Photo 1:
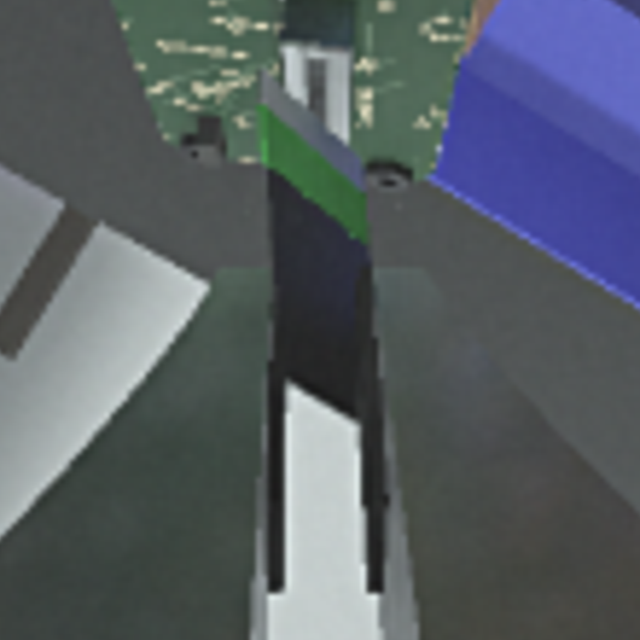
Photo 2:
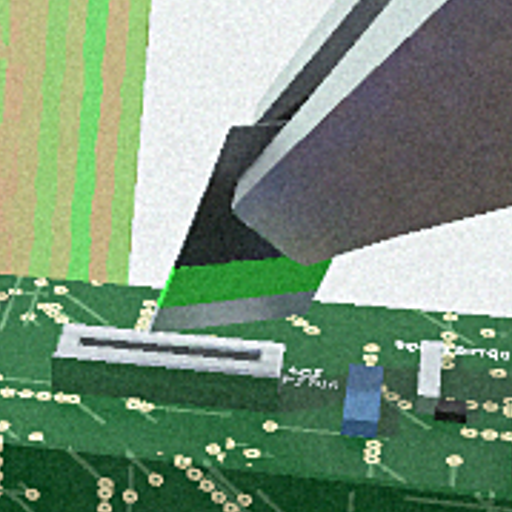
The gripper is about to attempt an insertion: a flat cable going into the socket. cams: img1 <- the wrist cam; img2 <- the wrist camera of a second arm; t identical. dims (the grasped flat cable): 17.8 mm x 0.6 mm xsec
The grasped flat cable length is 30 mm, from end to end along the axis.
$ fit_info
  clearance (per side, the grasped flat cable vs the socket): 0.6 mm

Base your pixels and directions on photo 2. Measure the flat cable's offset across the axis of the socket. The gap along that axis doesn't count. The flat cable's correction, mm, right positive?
-5.8 mm
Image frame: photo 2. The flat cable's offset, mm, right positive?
5.8 mm
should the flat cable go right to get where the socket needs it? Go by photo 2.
no
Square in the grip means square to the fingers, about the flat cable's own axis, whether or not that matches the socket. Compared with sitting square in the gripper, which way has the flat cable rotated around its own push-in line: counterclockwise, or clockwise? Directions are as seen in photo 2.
It has rotated counterclockwise, by 32 degrees.
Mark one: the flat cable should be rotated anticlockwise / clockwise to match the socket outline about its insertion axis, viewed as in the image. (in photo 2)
clockwise
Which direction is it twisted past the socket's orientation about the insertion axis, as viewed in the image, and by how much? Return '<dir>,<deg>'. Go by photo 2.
counterclockwise,31
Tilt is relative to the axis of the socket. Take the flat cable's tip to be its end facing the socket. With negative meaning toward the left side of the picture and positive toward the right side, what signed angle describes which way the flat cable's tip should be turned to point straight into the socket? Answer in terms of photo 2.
+14°
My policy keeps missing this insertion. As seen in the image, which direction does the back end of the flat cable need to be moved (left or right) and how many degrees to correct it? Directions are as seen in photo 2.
Left, 14 degrees
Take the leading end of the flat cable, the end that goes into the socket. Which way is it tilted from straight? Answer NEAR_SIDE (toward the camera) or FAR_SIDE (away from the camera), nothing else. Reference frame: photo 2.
FAR_SIDE
